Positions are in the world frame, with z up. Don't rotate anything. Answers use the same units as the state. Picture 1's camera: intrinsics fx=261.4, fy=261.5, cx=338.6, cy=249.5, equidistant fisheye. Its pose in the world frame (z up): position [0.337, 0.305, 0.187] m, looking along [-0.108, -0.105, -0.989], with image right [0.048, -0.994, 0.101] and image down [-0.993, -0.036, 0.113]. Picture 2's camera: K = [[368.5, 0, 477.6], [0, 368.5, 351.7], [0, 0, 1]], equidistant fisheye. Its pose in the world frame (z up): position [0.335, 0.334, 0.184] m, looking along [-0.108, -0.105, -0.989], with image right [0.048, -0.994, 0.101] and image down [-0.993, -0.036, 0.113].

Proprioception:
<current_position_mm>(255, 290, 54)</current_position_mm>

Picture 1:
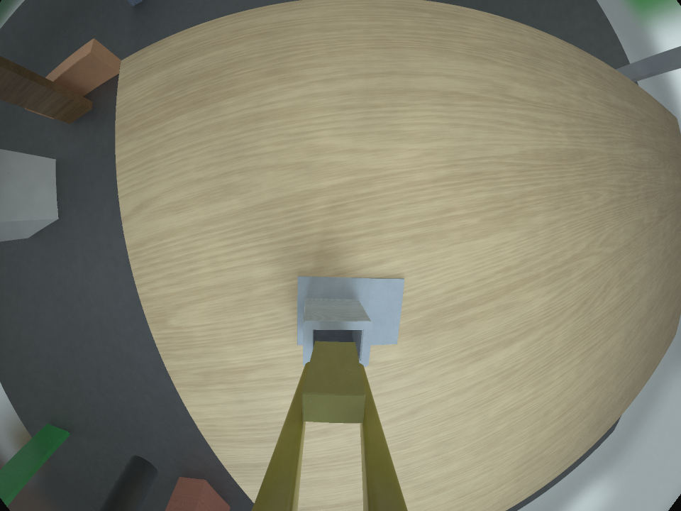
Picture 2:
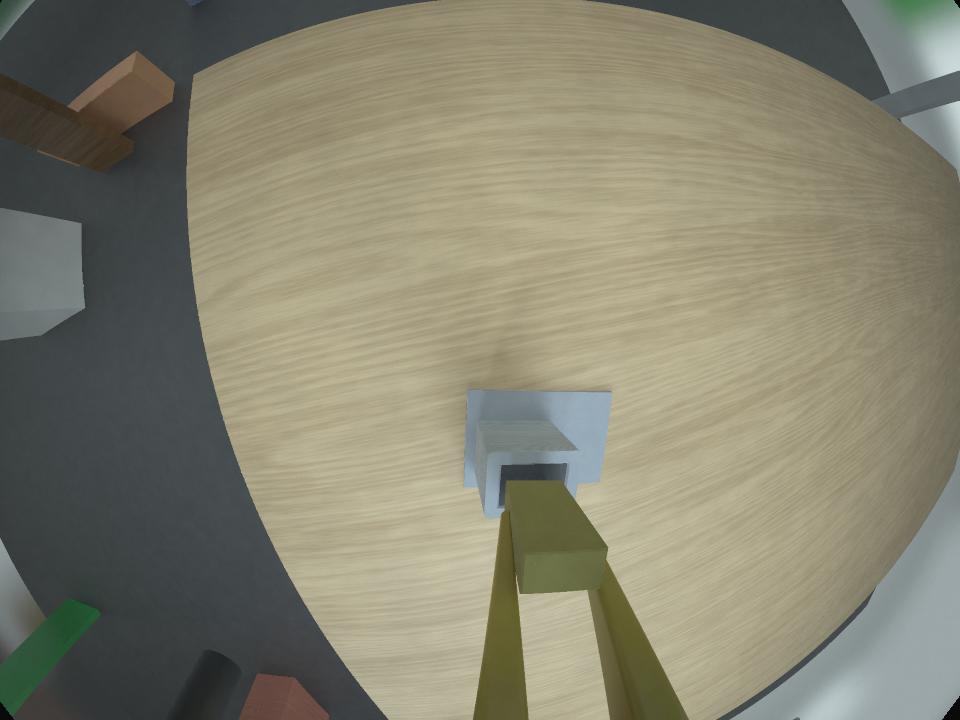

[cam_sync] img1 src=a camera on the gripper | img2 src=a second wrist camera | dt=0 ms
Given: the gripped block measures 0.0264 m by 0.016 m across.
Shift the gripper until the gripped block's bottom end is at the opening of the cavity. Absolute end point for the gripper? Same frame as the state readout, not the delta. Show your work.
Now at (255, 290, 54)
Move by (1, -2, -9)
x: 255 + 1 = 256
y: 290 - 2 = 288
z: 54 - 9 = 45
Answer: (256, 288, 45)
